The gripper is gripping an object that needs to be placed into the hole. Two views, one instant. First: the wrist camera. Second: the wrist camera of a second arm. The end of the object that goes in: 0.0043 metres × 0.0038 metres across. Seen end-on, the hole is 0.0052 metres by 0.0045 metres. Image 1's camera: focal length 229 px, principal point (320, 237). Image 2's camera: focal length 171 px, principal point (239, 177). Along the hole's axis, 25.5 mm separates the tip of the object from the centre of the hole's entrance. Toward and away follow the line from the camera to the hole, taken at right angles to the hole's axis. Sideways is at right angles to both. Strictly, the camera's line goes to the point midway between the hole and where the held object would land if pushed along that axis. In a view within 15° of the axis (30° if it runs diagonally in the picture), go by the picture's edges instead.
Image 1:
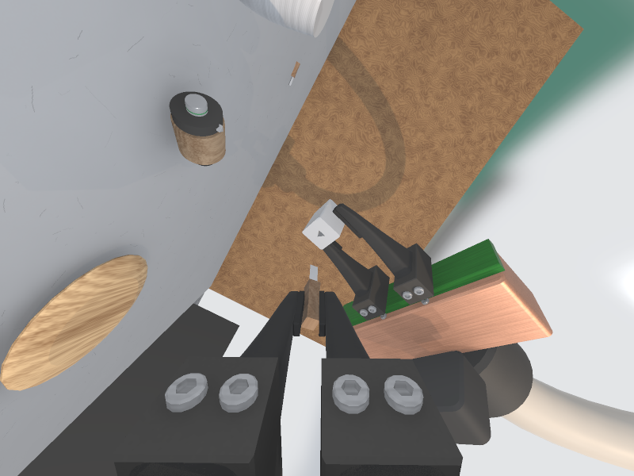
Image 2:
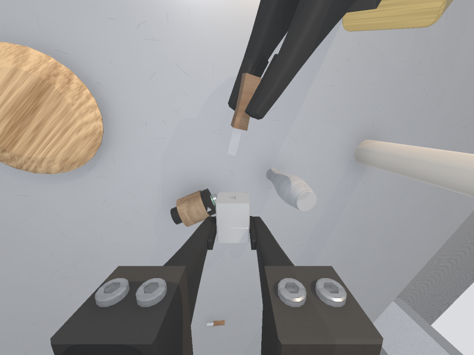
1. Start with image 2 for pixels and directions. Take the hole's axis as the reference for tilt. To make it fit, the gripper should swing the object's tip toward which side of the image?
Right
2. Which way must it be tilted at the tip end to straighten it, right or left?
right
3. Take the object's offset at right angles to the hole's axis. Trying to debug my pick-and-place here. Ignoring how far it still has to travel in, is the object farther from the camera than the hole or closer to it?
Closer
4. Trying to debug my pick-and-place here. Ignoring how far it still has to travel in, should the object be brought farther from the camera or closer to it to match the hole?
Farther
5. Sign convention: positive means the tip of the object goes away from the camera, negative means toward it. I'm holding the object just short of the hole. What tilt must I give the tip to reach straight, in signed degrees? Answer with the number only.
-11
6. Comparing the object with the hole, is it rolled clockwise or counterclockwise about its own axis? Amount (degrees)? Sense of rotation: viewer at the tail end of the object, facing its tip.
Can't tell exactly from this view: probably between 8° counterclockwise and 42° counterclockwise. I'd look again from closer, or from another side.
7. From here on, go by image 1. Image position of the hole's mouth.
(320, 234)
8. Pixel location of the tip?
(313, 267)
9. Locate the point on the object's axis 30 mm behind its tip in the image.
(310, 312)
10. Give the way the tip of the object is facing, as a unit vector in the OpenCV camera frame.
[0.01, -0.53, 0.85]
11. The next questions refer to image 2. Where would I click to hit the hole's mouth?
(233, 197)
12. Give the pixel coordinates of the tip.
(232, 154)
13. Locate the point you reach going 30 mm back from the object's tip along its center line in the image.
(248, 90)
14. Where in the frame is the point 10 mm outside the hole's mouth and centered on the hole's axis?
(233, 180)
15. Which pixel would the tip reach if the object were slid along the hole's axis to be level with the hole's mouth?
(232, 201)
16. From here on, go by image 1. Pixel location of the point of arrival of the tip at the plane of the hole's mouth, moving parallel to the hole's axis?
(326, 240)
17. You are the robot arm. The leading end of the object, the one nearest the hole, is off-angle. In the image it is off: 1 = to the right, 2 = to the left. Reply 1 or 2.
2
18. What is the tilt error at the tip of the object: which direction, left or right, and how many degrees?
Left, 14°
